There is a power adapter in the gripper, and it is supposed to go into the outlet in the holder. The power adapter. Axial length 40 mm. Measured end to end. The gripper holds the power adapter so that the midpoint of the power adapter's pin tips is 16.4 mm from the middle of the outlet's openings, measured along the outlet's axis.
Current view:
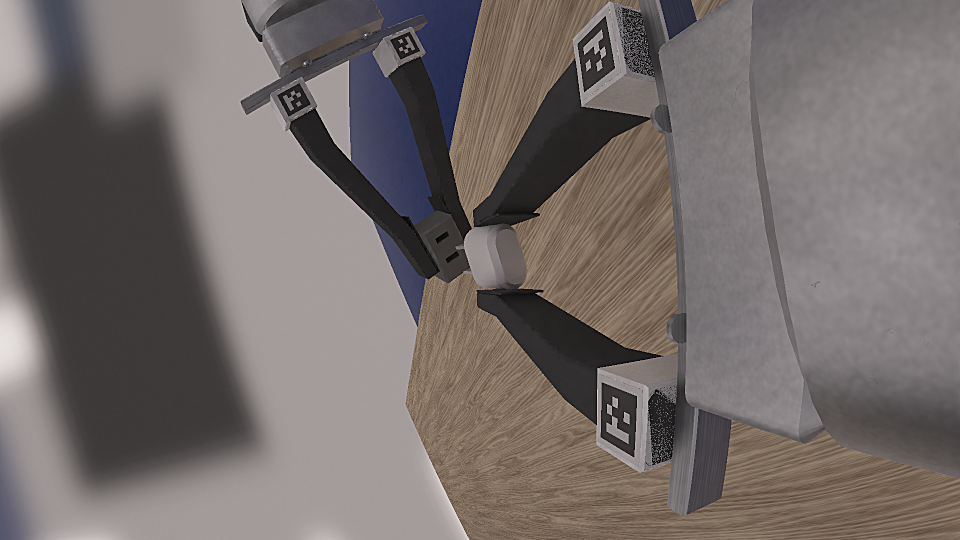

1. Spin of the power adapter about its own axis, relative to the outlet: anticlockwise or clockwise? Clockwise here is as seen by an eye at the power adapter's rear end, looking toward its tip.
Clockwise
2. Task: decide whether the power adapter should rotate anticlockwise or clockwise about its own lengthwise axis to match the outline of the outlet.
Anticlockwise
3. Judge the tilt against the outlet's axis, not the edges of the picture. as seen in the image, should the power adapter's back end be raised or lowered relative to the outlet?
it should be lowered.
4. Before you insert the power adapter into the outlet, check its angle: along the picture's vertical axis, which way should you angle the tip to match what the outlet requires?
Up
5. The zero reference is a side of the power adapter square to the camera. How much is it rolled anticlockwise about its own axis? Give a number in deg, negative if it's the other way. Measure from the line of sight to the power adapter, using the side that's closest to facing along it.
18
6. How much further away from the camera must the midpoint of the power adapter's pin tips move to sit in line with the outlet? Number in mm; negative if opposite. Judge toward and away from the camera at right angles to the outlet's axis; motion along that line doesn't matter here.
-2.1
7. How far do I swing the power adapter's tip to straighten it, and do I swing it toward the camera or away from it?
6°, toward the camera
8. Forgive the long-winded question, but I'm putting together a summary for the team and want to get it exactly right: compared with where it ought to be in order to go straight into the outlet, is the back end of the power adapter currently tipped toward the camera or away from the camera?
Toward
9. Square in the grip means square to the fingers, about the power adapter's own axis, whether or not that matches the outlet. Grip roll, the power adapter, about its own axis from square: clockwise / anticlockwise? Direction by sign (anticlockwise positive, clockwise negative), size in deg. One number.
18
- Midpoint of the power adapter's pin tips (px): [464, 258]
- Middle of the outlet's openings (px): [447, 247]
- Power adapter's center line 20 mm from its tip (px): [485, 257]
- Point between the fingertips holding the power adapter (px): [493, 257]
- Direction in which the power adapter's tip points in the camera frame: [-0.51, -0.01, 0.86]
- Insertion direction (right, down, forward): [-0.52, -0.24, 0.82]
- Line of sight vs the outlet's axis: 30°
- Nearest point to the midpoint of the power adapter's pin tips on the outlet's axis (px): [462, 254]
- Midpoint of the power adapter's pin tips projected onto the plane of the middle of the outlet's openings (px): [449, 251]
